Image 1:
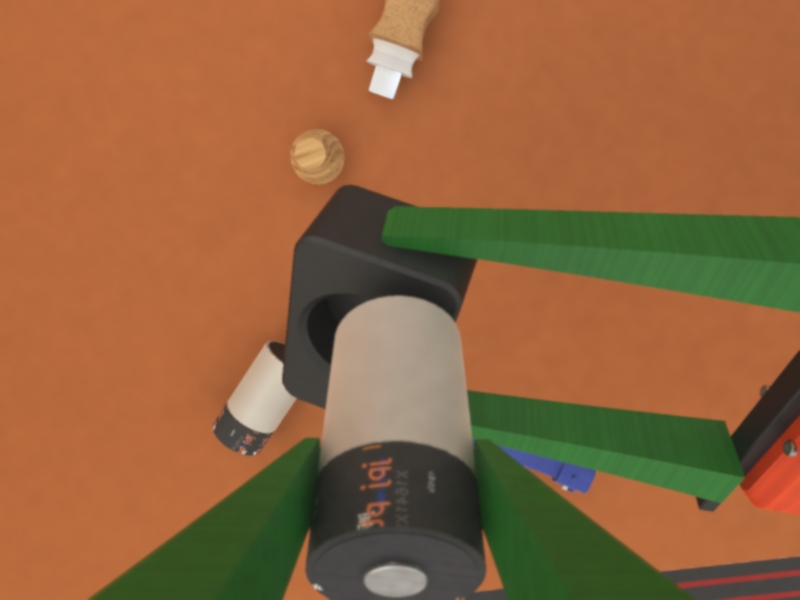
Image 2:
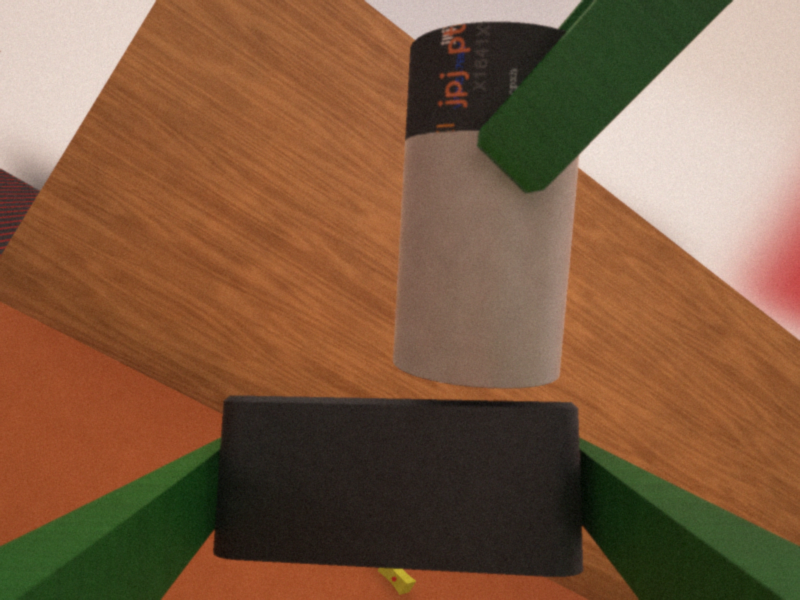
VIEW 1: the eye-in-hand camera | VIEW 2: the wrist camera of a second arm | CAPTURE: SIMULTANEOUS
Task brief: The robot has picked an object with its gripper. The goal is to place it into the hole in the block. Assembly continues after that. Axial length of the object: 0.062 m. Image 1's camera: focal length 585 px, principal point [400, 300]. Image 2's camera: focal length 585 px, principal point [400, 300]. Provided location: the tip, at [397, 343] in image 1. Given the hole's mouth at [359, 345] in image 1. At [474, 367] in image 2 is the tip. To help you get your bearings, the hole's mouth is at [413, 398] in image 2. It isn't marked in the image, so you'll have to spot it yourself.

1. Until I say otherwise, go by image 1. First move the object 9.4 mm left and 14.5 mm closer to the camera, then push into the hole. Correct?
No. That move goes the wrong way. Swing the object's back end 15° left and 6° farther from the camera, pivoting on its tip. Shift the object 9.4 mm left and 14.5 mm farther from the camera. Then guide it straight in.
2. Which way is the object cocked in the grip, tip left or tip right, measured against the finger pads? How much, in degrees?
0°
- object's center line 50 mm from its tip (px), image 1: [396, 520]
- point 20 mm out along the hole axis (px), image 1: [333, 397]
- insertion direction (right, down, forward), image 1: [0.29, -0.61, 0.73]
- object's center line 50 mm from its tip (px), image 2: [493, 111]
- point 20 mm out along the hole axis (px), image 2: [415, 309]
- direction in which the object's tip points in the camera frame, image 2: [-0.06, 0.99, 0.12]
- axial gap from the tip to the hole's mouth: 6.5 mm
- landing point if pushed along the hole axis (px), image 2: [474, 400]
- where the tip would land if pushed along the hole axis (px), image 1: [404, 327]
